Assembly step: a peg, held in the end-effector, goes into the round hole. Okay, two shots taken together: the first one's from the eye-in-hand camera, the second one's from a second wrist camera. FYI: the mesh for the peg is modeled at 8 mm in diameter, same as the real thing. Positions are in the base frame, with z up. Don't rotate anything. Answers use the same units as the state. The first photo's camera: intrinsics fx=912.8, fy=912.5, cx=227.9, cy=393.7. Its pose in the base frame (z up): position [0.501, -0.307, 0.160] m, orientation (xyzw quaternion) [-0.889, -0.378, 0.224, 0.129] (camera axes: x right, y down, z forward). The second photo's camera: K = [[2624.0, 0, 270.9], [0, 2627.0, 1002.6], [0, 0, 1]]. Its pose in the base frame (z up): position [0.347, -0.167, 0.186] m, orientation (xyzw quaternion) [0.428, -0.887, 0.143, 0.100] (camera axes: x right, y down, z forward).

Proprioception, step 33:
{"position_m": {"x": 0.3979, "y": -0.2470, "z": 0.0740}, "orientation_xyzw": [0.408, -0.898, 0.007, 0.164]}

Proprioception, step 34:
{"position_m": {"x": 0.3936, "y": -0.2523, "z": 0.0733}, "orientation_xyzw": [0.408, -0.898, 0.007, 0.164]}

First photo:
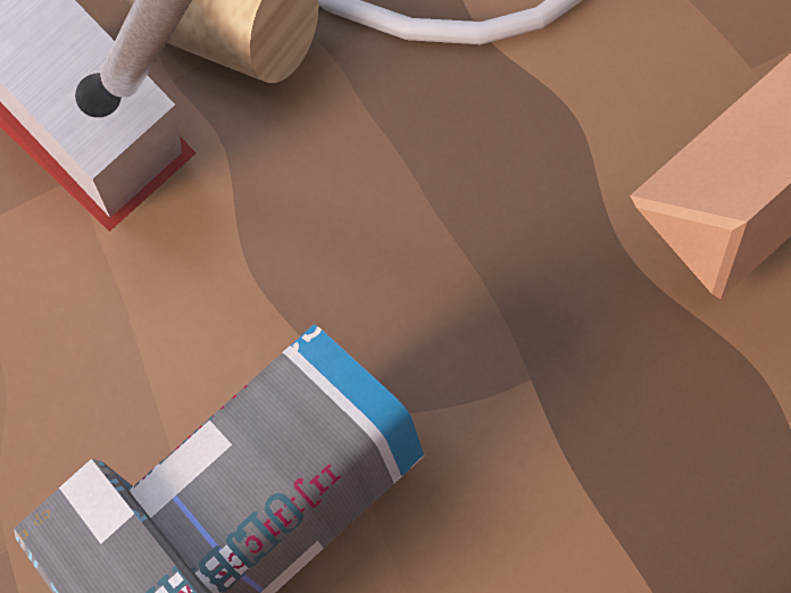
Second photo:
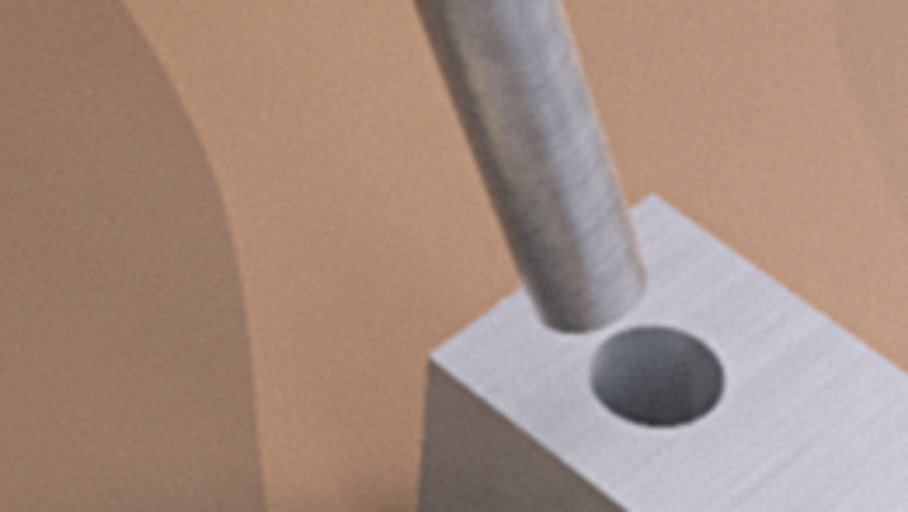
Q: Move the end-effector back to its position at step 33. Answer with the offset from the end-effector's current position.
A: {"x": 0.0043, "y": 0.0053, "z": 0.0007}
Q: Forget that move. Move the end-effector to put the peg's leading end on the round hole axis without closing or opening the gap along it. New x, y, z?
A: {"x": 0.3902, "y": -0.2564, "z": 0.0750}
